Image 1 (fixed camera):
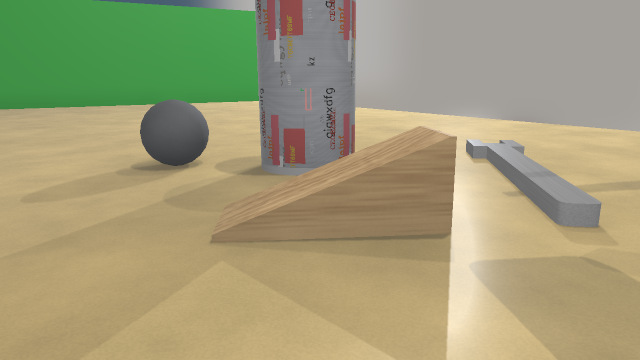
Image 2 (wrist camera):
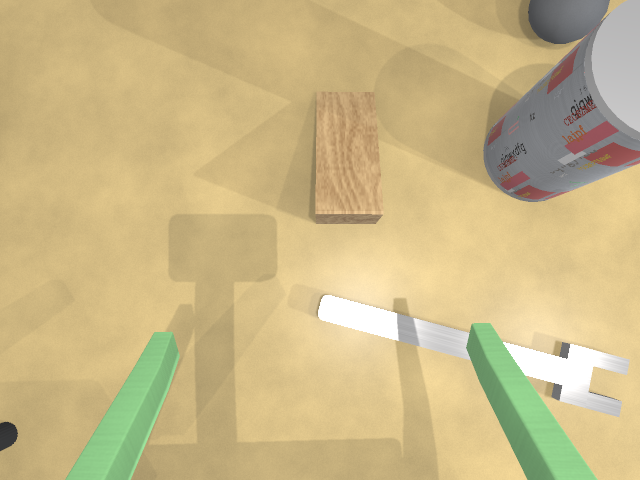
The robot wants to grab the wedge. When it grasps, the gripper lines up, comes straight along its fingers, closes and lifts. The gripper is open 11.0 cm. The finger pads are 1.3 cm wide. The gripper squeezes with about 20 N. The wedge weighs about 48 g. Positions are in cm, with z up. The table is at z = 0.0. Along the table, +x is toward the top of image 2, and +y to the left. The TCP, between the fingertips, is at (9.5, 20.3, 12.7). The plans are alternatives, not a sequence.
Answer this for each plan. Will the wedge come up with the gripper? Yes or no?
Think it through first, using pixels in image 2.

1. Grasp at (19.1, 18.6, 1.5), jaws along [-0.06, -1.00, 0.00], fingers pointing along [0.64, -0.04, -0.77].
Open fingertips: (264, 166) and (432, 176)
Their height above the table: 1.5 cm
Way in: clear.
The fingers overlap it by 3.6 cm from their tips.
Width at the pads: 4.0 cm
Once gripped, the pads press on it head-on.
Weight: about 48 g
Center of mass: (346, 171)
The pads can hold that.
Answer: Yes

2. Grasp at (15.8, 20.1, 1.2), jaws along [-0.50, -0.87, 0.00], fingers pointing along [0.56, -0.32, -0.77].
Open fingertips: (254, 180) and (400, 263)
Their height above the table: 1.2 cm
Way in: clear.
The fingers overlap it by 1.3 cm from their tips.
They meet a corner or a slope.
That's too steep for friction to hold.
Answer: No

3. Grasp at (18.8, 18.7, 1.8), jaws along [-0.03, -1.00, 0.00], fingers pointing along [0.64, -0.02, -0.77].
Open fingertips: (263, 172) and (433, 177)
Their height above the table: 1.8 cm
Way in: clear.
The fingers overlap it by 3.2 cm from their tips.
Width at the pads: 4.0 cm
Once gripped, the pads press on it head-on.
Weight: about 48 g
Center of mass: (346, 171)
The pads can hold that.
Answer: Yes

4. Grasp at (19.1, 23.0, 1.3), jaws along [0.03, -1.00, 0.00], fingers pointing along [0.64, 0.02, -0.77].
Open fingertips: (199, 174) and (365, 170)
Their height above the table: 1.3 cm
Way in: a finger hits the wedge at (372, 206).
Answer: No

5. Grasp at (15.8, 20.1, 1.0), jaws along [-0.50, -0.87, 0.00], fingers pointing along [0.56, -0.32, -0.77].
Open fingertips: (254, 181) and (399, 264)
Their height above the table: 1.0 cm
Way in: clear.
The fingers overlap it by 1.2 cm from their tips.
They meet a corner or a slope.
That's too steep for friction to hold.
Answer: No

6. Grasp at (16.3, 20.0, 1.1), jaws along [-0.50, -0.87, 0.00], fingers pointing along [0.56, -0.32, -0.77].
Open fingertips: (256, 173) and (401, 256)
Their height above the table: 1.1 cm
Way in: clear.
The fingers overlap it by 1.9 cm from their tips.
They meet a corner or a slope.
That's too steep for friction to hold.
Answer: No

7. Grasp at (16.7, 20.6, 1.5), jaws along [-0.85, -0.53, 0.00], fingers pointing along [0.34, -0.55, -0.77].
Open fingertips: (274, 136) and (363, 278)
Their height above the table: 1.5 cm
Way in: clear.
The fingers overlap it by 1.7 cm from their tips.
They meet a corner or a slope.
That's too steep for friction to hold.
Answer: No

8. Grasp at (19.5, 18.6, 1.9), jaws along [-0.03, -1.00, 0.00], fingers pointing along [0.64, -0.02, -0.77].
Open fingertips: (264, 160) and (434, 165)
Their height above the table: 1.9 cm
Way in: clear.
The fingers overlap it by 2.3 cm from their tips.
Width at the pads: 4.0 cm
Once gripped, the pads press on it head-on.
Weight: about 48 g
Center of mass: (346, 171)
The pads can hold that.
Answer: Yes
